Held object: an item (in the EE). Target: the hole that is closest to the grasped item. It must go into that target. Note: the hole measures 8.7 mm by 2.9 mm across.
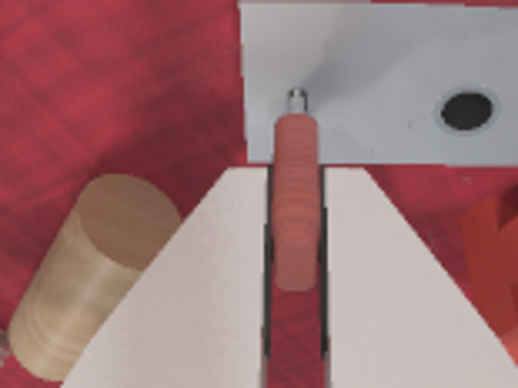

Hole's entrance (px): (296, 108)
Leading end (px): (296, 113)
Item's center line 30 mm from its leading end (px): (295, 251)
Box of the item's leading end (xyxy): [289, 95, 304, 131]
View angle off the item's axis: 41.2°
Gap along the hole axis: 1.4 mm
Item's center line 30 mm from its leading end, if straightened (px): (295, 251)
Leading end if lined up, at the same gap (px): (296, 113)
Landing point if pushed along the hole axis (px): (296, 108)
